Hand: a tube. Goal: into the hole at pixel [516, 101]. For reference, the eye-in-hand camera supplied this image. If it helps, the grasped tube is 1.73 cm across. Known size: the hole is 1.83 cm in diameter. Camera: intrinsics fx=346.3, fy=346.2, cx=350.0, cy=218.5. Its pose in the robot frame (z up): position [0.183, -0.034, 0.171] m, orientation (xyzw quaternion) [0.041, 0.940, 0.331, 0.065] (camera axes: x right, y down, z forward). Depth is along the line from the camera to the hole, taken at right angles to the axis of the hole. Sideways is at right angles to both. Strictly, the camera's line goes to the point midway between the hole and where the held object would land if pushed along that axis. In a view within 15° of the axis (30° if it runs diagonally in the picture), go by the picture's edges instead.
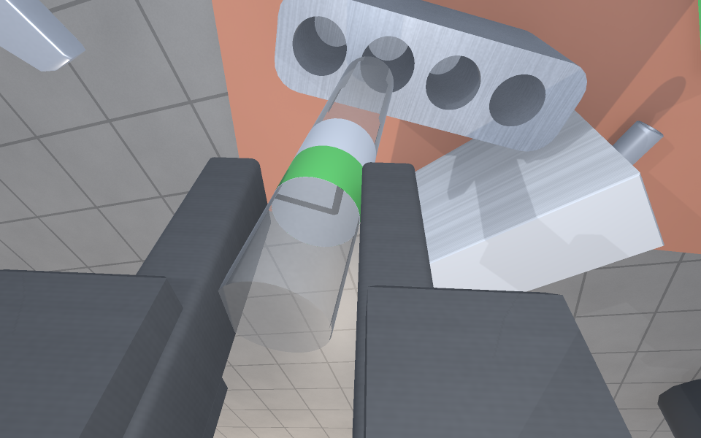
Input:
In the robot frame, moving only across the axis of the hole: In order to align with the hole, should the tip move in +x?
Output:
No
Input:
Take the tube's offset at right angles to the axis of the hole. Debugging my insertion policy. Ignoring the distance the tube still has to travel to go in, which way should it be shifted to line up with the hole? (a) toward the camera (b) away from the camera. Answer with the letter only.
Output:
b
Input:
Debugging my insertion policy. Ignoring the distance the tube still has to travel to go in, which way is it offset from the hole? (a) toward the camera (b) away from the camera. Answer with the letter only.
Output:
a
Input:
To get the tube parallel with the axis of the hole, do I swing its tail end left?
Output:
No
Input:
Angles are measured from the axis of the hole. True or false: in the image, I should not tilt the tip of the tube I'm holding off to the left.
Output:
False
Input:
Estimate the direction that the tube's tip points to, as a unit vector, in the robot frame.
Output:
[-0.09, -0.03, -1.00]
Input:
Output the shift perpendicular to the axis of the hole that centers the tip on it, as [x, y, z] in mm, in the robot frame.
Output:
[-50.6, 12.4, 0.0]
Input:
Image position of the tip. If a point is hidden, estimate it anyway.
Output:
(368, 82)
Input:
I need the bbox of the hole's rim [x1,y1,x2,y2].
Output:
[489, 74, 545, 126]
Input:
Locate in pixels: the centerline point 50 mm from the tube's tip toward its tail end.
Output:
(337, 159)
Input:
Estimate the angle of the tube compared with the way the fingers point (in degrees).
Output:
8.0 deg
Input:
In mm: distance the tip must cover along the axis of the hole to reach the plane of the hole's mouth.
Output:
3.8 mm
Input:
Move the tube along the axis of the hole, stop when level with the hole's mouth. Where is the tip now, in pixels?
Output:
(369, 78)
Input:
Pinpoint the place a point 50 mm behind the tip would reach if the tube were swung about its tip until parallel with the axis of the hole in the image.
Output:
(356, 153)
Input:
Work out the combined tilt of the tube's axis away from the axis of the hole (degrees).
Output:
5.6 deg
